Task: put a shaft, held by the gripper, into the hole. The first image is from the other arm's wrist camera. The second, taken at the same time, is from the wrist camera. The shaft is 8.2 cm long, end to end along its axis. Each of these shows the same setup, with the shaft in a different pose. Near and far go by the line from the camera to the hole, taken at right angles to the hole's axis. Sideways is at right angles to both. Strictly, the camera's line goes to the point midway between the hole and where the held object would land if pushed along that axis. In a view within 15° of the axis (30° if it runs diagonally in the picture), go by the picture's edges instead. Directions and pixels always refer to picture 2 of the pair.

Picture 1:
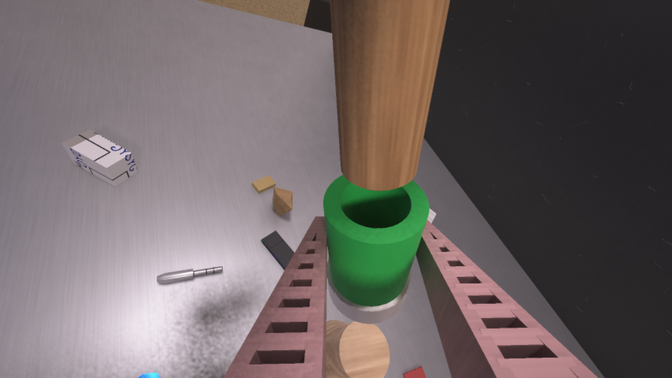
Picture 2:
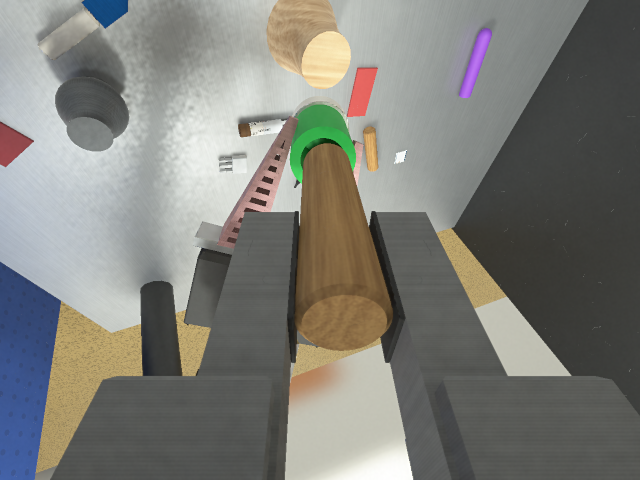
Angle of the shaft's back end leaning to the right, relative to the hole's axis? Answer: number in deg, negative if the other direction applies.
-1
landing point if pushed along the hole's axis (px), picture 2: [325, 157]

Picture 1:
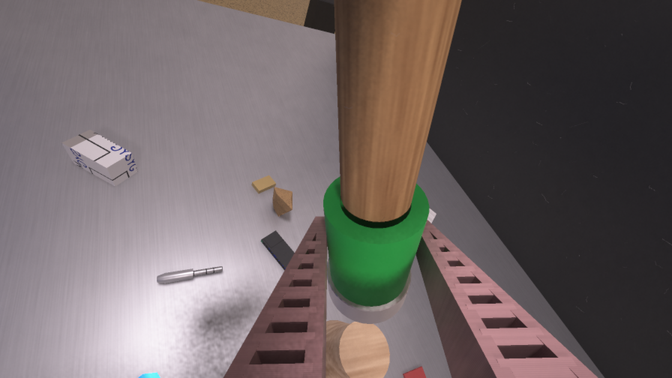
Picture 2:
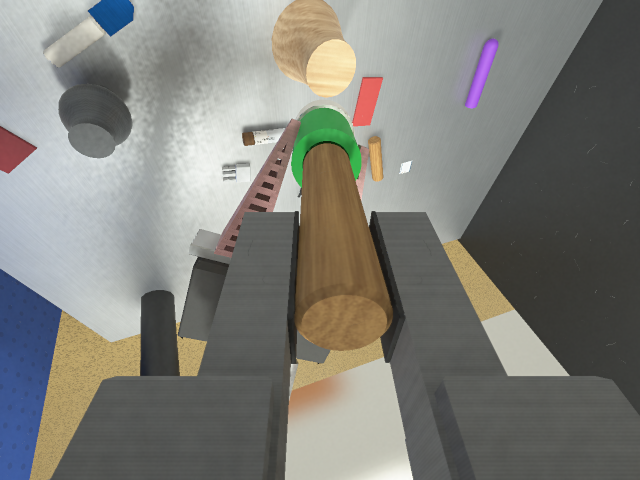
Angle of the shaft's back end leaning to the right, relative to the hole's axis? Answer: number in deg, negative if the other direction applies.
0
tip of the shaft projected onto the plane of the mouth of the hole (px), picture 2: [326, 165]

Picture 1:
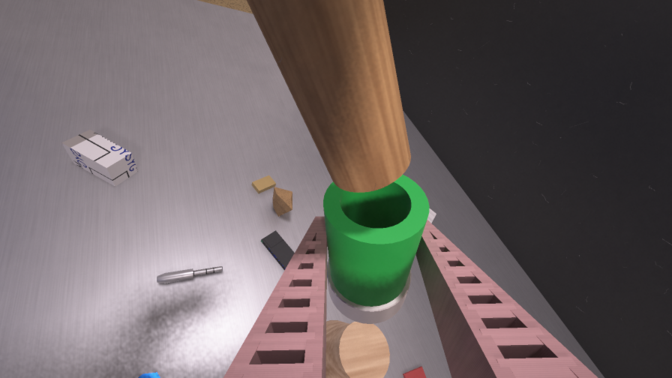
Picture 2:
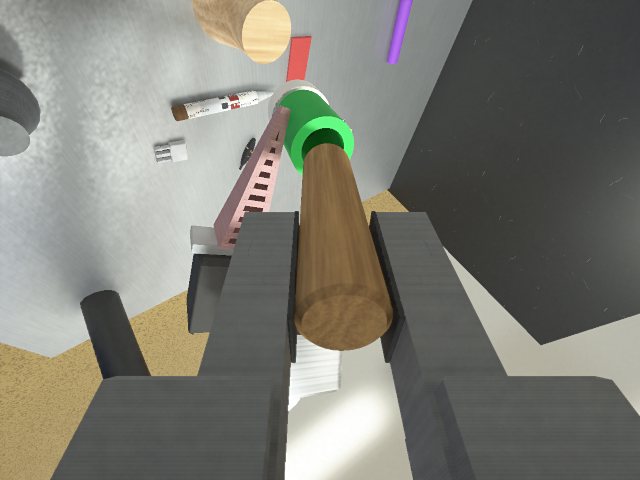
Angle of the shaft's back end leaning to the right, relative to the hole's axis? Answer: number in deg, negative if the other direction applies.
-9
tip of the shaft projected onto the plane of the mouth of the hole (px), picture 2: [317, 152]

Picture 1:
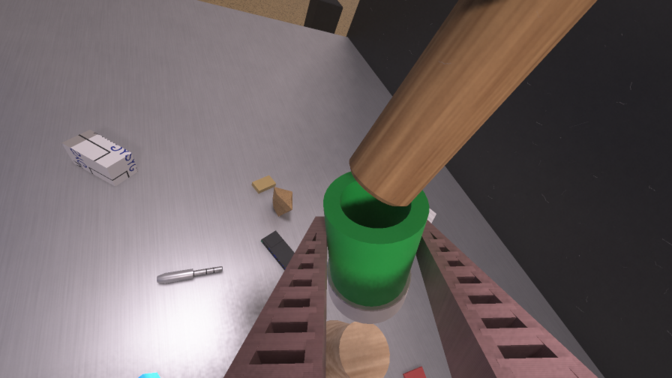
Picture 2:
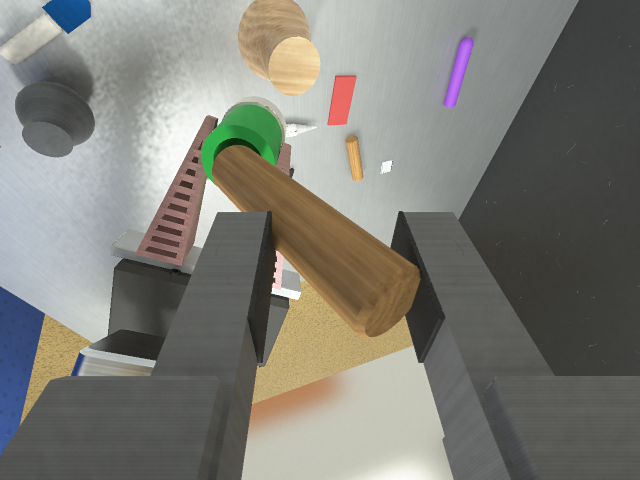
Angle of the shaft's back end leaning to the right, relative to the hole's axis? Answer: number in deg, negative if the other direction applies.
30
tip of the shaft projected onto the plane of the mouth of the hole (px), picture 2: [238, 163]
